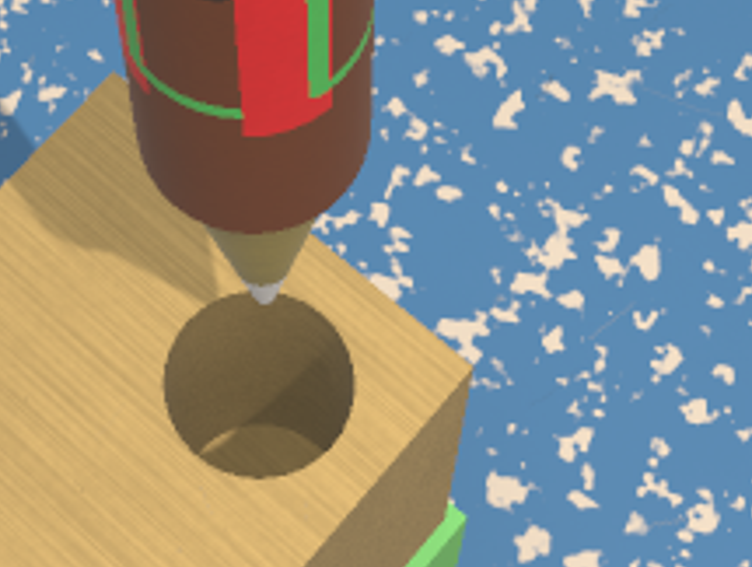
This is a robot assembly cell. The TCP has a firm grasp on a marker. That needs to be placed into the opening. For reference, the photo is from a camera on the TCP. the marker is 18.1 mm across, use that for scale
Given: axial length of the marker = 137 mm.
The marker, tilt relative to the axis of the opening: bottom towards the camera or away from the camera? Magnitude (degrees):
0 degrees
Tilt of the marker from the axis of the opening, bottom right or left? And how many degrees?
right, 1 degree
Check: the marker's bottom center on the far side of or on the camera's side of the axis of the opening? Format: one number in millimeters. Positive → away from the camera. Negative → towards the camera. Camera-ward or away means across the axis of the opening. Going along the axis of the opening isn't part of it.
0.4
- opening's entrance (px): [258, 383]
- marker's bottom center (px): [264, 294]
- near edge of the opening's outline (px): [260, 478]
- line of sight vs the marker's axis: 19 degrees
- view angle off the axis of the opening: 18 degrees
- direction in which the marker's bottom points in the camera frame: [0.06, 0.52, 0.85]
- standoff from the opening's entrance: 23.7 mm
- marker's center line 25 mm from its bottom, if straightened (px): [263, 188]
